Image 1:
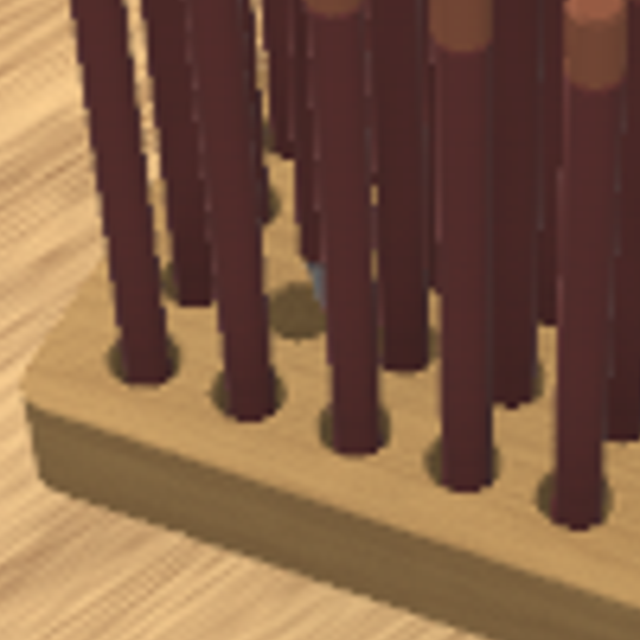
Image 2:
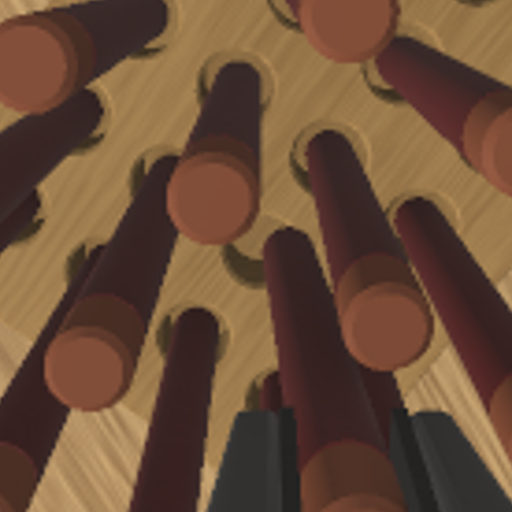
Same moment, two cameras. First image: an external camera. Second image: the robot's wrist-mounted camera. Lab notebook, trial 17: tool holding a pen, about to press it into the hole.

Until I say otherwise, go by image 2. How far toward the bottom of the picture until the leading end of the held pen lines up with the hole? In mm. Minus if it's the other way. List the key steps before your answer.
Leading end at (284, 235), hole at (261, 250)
Gap along the axis ≈ 5.2 mm
Pushed straight in, it lands at (283, 230)
Its miss has a component of 20.4 px toward the top of the picture
Scale that way ≈ 4.9 px/mm
Offset = 20.4 / 4.9 = 4.2 mm
So: +4.2
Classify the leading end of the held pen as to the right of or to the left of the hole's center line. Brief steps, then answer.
Leading end at (284, 235), hole at (261, 250)
Gap along the axis ≈ 5.2 mm
Pushed straight in, it lands at (283, 230)
Its miss has a component of 22.1 px to the right
Scale that way ≈ 4.98 px/mm
Offset = 22.1 / 4.98 = 4.4 mm
So: Right
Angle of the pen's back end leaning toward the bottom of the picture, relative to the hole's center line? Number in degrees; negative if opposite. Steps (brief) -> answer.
Leading end at (284, 235)
50 mm back along its center line: (298, 292)
If it were straight, that would be at (288, 298)
The difference has a component of 5.8 px toward the top of the picture
At about 6.09 px/mm, that's 5.8 / 6.09 = 1.0 mm
Its back end leans asin(1.0 / 50) = 1° that way, so its leading end points toward the bottom of the picture
So: -1
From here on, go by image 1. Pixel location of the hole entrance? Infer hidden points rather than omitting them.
(299, 311)
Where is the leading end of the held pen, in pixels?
(323, 305)
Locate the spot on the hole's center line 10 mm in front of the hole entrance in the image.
(297, 277)
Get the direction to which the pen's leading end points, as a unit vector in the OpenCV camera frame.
[-0.01, 0.64, 0.77]
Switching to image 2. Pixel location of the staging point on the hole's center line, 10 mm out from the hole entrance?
(261, 261)
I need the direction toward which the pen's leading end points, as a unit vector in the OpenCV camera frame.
[0.01, -0.29, 0.96]
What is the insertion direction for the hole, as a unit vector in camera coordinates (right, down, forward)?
[0.04, -0.30, 0.95]
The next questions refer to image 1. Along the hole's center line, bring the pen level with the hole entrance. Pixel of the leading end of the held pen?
(324, 323)
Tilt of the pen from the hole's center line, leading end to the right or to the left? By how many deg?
Unclear from this view: somewhere between 21° left and 8° right. A closer look or another angle would help.
